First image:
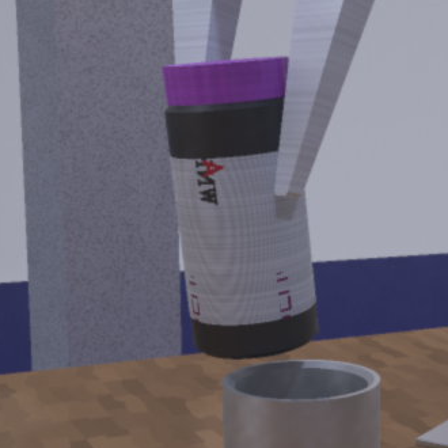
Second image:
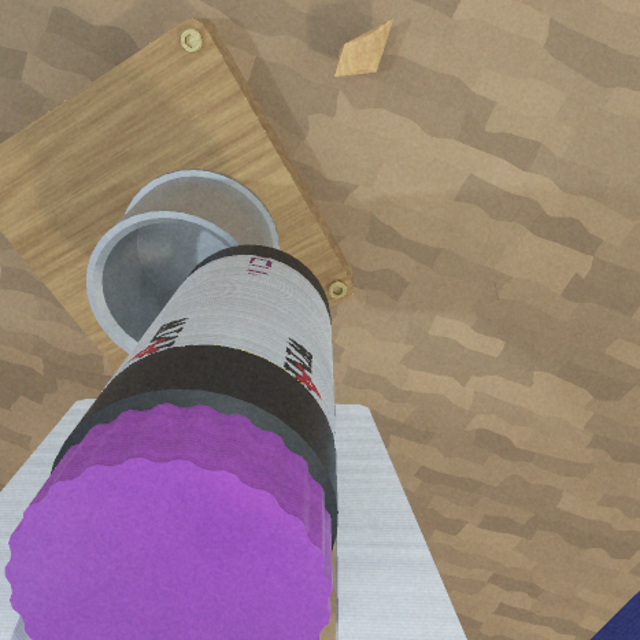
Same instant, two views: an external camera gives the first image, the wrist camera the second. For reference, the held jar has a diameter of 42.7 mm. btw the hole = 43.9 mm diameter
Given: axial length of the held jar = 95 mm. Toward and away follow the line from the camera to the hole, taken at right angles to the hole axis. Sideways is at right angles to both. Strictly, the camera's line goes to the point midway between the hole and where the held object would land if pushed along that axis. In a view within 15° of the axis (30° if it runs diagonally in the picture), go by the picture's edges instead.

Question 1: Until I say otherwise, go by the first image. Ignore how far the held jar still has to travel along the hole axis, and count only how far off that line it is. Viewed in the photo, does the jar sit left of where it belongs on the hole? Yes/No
Yes
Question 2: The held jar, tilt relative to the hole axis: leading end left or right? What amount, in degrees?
Right, 5°
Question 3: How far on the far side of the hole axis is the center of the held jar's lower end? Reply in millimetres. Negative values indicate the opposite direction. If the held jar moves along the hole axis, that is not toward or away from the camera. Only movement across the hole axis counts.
+19.2
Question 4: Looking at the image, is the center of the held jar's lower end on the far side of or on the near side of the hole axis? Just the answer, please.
Far side
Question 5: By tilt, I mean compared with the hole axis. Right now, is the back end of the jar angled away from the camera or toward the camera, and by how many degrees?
Toward the camera, 4 degrees
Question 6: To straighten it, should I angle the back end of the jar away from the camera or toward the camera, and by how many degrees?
Away from the camera, 4 degrees
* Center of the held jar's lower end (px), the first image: (257, 340)
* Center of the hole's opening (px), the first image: (301, 378)
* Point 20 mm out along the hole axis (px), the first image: (301, 319)
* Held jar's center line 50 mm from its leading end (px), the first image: (241, 198)
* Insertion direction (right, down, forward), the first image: [-0.01, 0.99, 0.15]
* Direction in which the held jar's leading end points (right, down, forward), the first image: [0.07, 0.97, 0.23]
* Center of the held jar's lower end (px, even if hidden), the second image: (254, 317)
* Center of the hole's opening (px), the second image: (174, 296)
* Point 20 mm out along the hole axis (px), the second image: (156, 330)
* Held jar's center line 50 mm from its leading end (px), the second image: (226, 409)
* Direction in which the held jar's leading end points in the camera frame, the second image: [0.02, -0.35, 0.94]
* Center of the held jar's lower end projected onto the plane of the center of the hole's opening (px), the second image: (257, 303)
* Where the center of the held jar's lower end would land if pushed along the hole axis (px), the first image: (257, 365)
